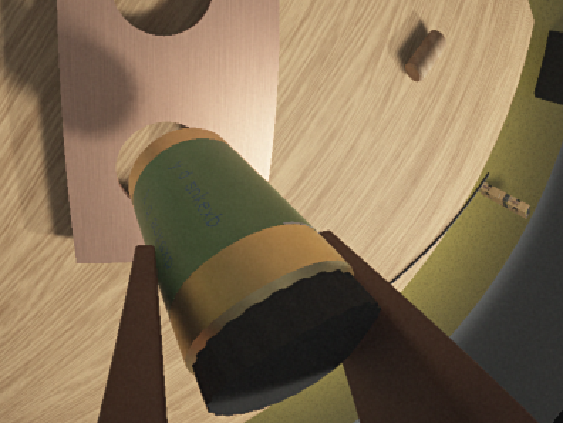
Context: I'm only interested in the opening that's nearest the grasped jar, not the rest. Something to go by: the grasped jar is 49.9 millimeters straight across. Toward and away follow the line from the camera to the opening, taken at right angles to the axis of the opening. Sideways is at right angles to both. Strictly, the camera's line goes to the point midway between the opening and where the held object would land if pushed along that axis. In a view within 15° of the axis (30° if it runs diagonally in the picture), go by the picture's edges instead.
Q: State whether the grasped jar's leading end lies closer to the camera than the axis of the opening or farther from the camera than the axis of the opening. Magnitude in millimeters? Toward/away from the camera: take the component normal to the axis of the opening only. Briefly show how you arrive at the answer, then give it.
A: Leading end at (182, 177), opening at (163, 168)
Gap along the axis ≈ 48.1 mm
Pushed straight in, it lands at (165, 141)
Its miss has a component of 23.5 px closer to the camera
Scale that way ≈ 1.55 px/mm
Offset = 23.5 / 1.55 = 15.2 mm
=> 15.2 mm closer
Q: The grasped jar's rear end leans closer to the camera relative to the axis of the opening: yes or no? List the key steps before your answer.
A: Leading end at (182, 177)
50 mm back along its center line: (227, 250)
If it were straight, that would be at (215, 243)
The difference has a component of 13.1 px farther from the camera
At about 2.2 px/mm, that's 13.1 / 2.2 = 6.0 mm
Its rear end leans asin(6.0 / 50) = 7° that way, so its leading end points closer to the camera
=> No
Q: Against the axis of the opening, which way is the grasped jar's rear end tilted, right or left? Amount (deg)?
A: 3 deg right
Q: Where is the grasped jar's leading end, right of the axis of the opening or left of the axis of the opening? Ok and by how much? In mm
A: 6.8 mm right
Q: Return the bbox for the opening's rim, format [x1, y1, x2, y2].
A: [115, 122, 210, 209]
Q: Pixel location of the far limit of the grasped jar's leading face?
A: (197, 212)
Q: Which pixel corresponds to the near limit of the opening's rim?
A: (145, 126)
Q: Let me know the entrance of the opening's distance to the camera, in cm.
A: 20.3 cm
